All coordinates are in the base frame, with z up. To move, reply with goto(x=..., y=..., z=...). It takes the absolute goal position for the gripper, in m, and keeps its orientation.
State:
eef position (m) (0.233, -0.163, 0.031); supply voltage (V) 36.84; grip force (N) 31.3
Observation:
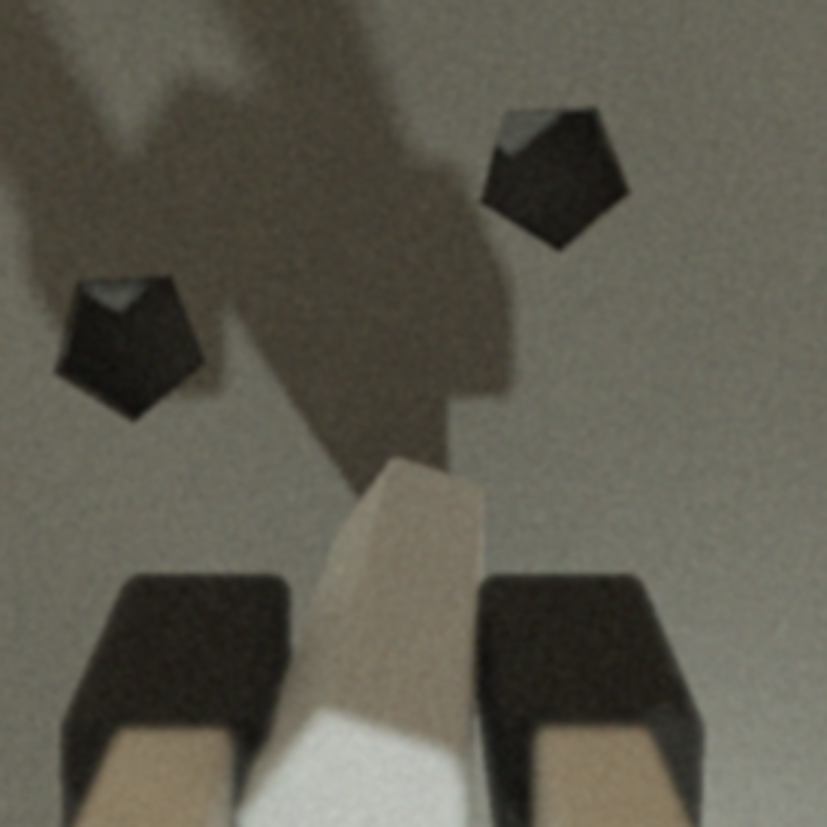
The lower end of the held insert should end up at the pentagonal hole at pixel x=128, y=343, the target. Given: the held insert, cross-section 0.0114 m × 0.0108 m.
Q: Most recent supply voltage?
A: 36.84 V

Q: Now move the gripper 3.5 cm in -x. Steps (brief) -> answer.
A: Now at (0.233, -0.163, 0.031)
Move by (-0.035, 0.000, 0.000)
x: 0.233 - 0.035 = 0.198
y: -0.163 + 0.000 = -0.163
z: 0.031 + 0.000 = 0.031
Answer: goto(x=0.198, y=-0.163, z=0.031)
